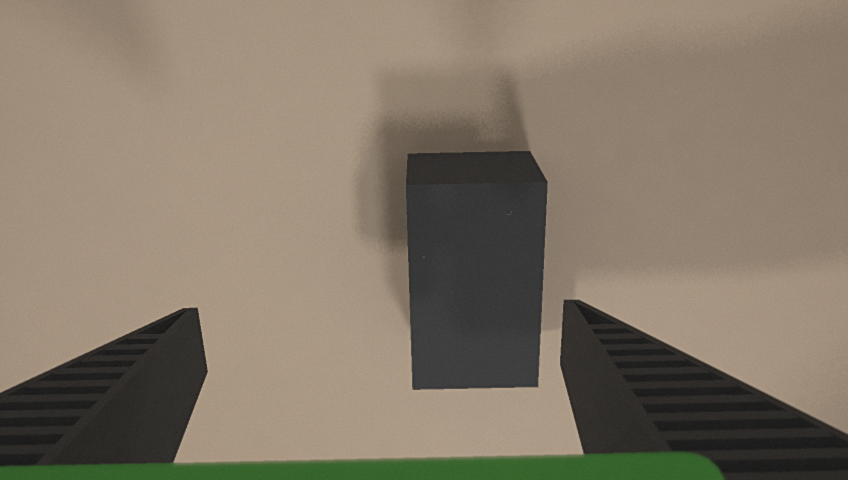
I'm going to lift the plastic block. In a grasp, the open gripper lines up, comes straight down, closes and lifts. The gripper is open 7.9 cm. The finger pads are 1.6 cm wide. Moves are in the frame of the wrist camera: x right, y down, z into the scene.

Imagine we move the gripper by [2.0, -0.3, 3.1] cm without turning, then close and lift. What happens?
The fingers miss it, and close on air.
